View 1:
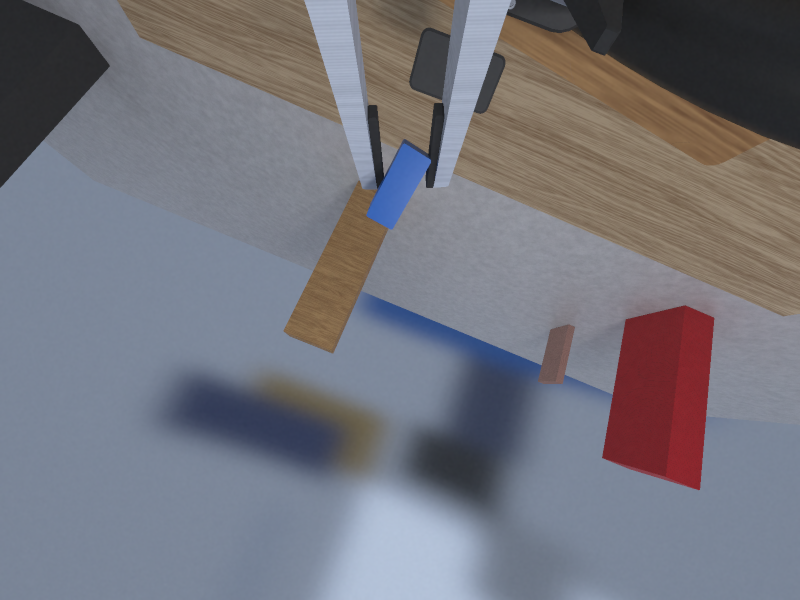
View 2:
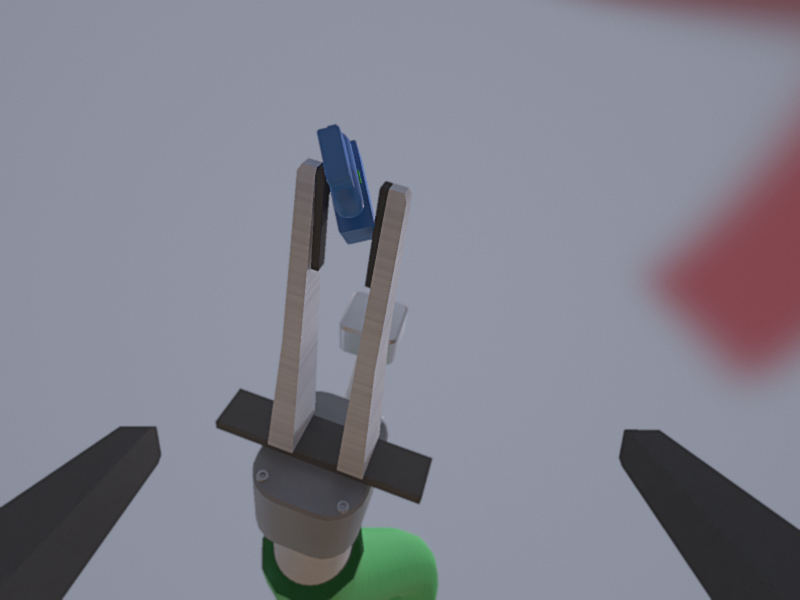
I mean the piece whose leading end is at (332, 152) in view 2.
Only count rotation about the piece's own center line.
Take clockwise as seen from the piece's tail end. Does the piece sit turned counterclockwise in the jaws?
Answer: No
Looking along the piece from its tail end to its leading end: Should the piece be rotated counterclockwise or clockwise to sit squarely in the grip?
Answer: Counterclockwise
